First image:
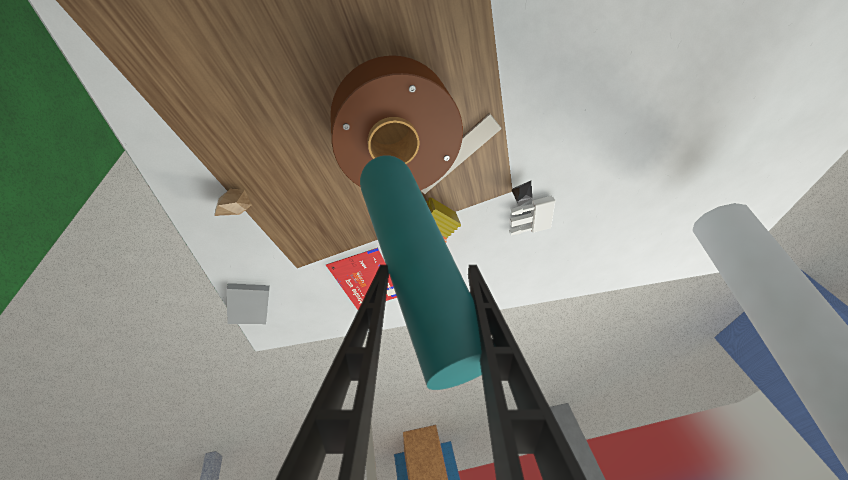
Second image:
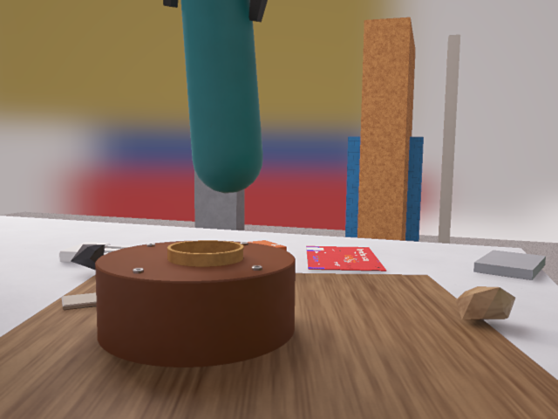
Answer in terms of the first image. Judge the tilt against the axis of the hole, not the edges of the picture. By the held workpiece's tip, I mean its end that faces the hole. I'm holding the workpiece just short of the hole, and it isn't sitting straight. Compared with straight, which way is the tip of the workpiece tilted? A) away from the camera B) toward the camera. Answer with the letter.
B
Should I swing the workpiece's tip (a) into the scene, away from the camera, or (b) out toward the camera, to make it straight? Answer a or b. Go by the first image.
a
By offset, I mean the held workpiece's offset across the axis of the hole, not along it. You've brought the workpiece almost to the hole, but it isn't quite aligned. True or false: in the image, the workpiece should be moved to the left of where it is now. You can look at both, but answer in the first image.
False
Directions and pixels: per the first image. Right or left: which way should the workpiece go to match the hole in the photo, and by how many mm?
Right, 11.6 mm
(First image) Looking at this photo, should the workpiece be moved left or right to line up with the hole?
It should be moved right.
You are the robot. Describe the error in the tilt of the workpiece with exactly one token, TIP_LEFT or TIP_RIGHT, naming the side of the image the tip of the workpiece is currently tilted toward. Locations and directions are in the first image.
TIP_LEFT
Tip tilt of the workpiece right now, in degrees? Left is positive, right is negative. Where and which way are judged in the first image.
+6°
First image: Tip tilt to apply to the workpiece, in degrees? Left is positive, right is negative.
-6°
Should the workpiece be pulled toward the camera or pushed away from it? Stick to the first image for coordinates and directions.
pushed
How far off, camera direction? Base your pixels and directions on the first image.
2.4 mm too close to the camera.
